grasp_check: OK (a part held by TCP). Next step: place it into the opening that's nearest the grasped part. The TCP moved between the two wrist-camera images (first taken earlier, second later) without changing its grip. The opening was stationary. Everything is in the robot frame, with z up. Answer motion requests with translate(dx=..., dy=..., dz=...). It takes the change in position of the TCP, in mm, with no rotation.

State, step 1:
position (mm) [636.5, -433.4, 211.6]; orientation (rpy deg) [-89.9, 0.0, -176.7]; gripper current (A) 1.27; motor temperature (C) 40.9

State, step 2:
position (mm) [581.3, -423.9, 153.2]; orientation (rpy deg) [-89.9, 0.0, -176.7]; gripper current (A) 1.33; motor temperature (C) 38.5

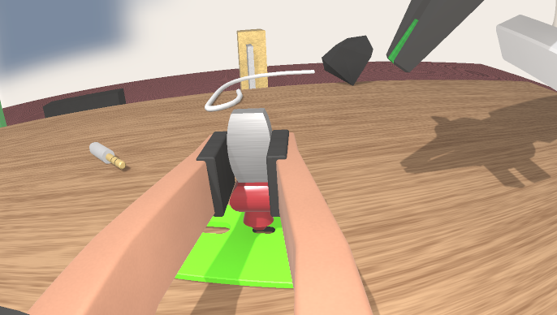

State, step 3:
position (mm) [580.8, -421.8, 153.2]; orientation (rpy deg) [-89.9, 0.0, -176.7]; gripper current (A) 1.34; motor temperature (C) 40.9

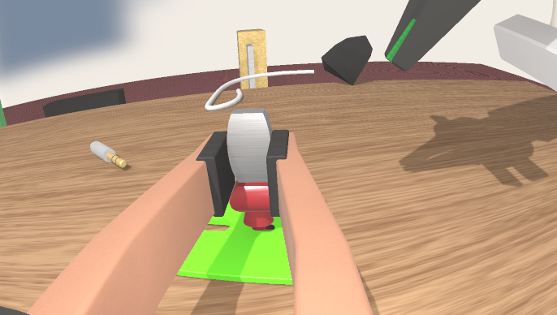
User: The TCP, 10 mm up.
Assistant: translate(dx=0.0, dy=0.0, dz=10.0)
